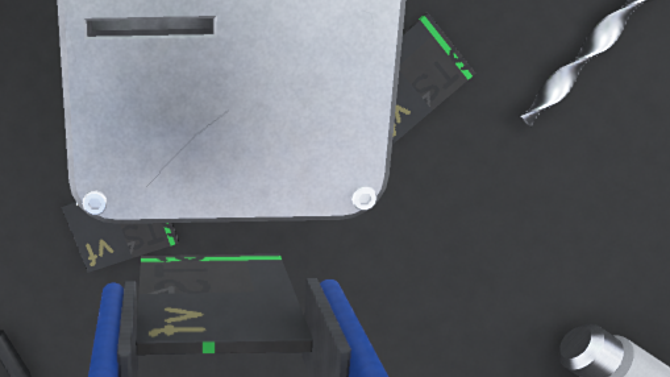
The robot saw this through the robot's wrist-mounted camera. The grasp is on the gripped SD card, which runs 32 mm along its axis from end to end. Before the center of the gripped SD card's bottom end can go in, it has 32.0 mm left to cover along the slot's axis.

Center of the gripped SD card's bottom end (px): (210, 260)
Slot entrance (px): (150, 27)
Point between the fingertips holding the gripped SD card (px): (220, 319)
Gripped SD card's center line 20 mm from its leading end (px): (218, 309)
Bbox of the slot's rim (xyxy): [86, 18, 214, 37]
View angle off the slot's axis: 5°
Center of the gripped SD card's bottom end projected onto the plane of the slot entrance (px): (201, 204)
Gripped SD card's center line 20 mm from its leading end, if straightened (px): (218, 309)
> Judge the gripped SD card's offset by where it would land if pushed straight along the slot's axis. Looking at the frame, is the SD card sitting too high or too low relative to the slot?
Too low
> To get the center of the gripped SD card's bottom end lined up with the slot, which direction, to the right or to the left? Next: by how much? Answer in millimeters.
11 mm left
